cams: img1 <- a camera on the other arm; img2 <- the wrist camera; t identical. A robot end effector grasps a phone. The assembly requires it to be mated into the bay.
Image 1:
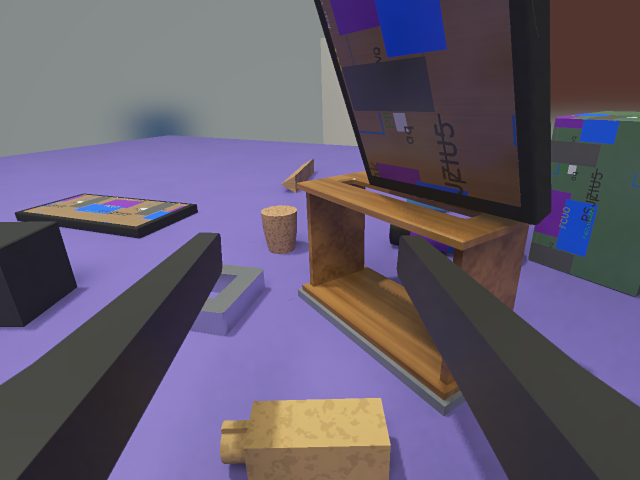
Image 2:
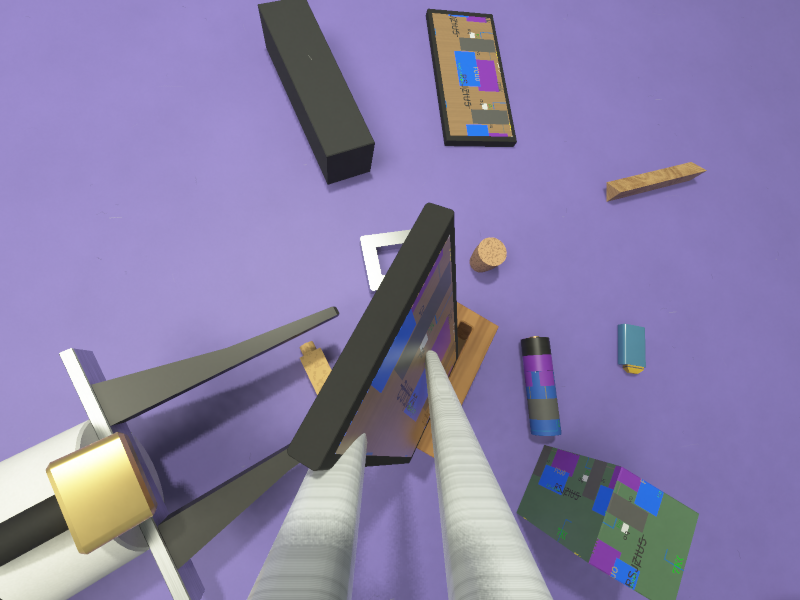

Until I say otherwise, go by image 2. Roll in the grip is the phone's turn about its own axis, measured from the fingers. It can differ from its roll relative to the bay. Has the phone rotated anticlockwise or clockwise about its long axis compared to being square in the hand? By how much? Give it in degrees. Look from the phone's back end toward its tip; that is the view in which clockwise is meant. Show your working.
Across its tip, its midline runs from [402, 460] to [452, 352]
Square in the fingers, that would run from [430, 468] to [427, 348]
So it's rolled about 27° clockwise
=> Clockwise, 27°
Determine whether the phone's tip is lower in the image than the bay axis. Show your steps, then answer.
Tip at [428, 404], bay at [443, 372]
Gap along the axis ≈ 3.9 mm
Pushed straight in, it lands at [427, 404]
Its miss has a component of 32.2 px toward the bottom of the picture
Scale that way ≈ 1.76 px/mm
Offset = 32.2 / 1.76 = 18.3 mm
=> Yes
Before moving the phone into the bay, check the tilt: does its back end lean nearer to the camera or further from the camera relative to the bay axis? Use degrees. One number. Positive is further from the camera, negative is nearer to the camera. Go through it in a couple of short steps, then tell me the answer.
Tip at [428, 404]
50 mm back along its center line: [419, 389]
If it were straight, that would be at [457, 409]
The difference has a component of 35.0 px nearer to the camera
At about 2.21 px/mm, that's 35.0 / 2.21 = 15.8 mm
Its back end leans asin(15.8 / 50) = 18° that way, so its tip points further from the camera
=> -18
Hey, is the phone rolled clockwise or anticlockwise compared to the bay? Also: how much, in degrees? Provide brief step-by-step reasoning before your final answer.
Across its tip, its midline runs from [402, 460] to [452, 352]
Matched to the bay, that would run from [401, 459] to [454, 353]
So it's rolled about 2° anticlockwise
=> Anticlockwise, 2°
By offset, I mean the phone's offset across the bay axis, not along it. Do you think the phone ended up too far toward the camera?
Yes
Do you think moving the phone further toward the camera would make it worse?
Yes
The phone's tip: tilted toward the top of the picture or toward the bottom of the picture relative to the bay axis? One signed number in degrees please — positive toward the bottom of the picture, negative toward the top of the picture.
10
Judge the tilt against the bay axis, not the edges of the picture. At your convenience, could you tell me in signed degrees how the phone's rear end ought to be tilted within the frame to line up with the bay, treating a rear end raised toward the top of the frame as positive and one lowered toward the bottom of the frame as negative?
-10°
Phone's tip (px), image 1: [442, 195]
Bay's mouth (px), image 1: [398, 194]
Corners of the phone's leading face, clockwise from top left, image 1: [368, 184], [382, 175], [553, 210], [536, 226]
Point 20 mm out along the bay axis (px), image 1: [400, 139]
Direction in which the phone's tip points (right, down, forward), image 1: [0.33, 0.78, 0.52]
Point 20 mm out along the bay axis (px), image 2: [454, 370]
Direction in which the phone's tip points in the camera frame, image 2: [0.15, 0.39, 0.91]
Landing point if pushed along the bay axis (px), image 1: [441, 206]
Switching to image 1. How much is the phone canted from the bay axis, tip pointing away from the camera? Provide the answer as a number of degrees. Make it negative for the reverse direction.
16
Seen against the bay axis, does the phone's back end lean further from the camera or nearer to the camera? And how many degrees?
Nearer, 16°
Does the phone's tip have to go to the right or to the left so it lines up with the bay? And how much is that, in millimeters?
Left, 15.3 mm
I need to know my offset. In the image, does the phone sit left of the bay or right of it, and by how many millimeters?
Right of it, 15.3 mm
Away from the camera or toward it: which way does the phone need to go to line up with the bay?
away
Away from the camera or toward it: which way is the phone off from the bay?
toward
